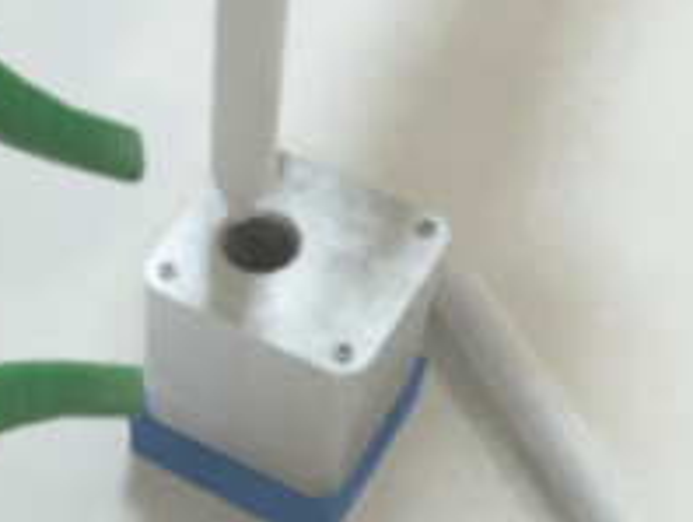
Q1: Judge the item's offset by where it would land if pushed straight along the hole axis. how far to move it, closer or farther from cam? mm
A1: closer, 6 mm

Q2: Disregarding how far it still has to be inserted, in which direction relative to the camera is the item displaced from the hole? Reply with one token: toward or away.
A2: away

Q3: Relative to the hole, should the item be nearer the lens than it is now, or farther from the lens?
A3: Nearer

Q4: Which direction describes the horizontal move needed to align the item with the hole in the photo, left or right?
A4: Right

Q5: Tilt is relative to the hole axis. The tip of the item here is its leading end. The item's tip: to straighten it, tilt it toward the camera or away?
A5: Away, by 6.8°.

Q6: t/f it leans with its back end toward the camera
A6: false

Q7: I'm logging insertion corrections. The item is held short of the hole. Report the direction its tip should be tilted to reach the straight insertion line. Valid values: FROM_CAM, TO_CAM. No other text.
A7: FROM_CAM
